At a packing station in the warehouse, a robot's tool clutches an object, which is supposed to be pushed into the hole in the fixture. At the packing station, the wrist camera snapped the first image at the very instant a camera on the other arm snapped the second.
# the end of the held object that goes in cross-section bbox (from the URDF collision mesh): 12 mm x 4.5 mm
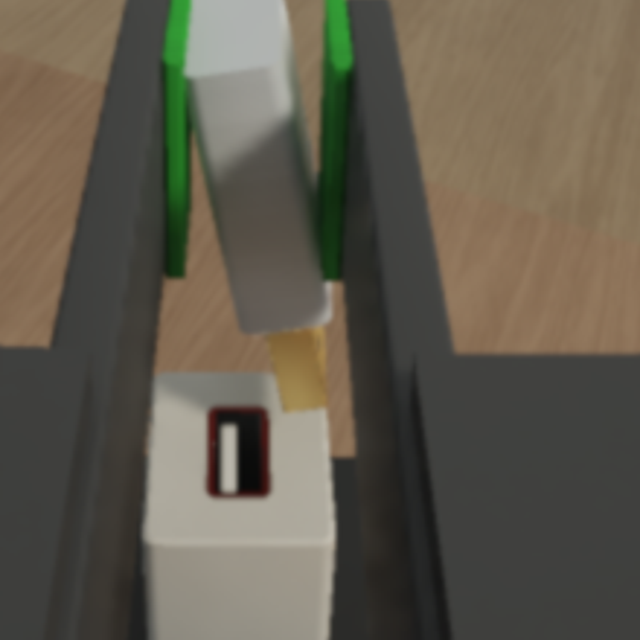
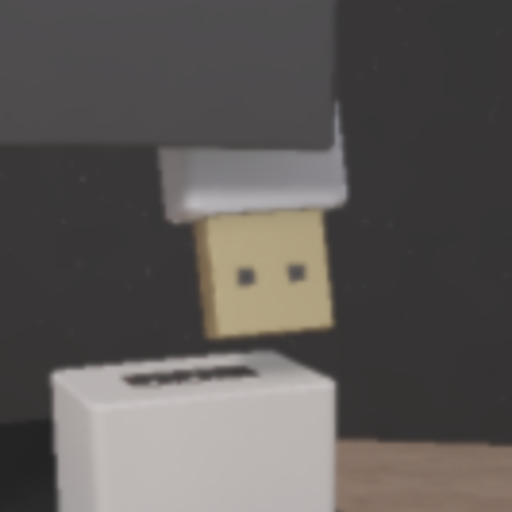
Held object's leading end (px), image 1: (304, 373)
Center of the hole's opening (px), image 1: (238, 451)
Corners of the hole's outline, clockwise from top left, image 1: (215, 411), (261, 411), (263, 493), (213, 493)
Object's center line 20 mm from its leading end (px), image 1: (271, 213)
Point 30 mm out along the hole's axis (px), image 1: (241, 201)
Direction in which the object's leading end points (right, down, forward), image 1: [0.16, 0.86, 0.49]
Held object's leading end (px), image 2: (269, 333)
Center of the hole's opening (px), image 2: (190, 376)
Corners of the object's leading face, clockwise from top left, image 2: (205, 339), (316, 328), (333, 327), (219, 338)
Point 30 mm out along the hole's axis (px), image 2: (179, 83)
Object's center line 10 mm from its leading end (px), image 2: (259, 233)
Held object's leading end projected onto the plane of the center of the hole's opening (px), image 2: (270, 383)
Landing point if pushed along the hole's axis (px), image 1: (302, 411)
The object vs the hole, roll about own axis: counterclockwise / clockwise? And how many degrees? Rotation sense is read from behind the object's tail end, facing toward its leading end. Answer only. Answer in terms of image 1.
1 deg clockwise
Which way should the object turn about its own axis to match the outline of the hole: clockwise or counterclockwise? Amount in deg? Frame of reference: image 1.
1 deg counterclockwise
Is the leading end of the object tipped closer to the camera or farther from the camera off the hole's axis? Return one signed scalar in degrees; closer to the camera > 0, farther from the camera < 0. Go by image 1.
-1
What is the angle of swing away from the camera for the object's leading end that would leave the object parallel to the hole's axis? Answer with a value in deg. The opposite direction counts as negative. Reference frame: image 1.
-1
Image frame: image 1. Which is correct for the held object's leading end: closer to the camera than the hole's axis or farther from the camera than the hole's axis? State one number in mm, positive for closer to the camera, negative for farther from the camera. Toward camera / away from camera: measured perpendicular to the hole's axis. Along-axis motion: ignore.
-6.5
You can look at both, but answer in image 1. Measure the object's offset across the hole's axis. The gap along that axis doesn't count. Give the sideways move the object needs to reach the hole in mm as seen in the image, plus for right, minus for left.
-6.4 mm
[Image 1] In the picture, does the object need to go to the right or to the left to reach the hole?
It needs to go to the left.
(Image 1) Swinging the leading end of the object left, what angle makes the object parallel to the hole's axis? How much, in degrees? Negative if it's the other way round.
11
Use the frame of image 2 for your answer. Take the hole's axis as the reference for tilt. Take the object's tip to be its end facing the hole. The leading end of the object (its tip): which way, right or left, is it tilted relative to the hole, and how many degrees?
Right, 4°
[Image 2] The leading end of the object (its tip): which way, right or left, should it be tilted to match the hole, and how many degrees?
Left, 4°
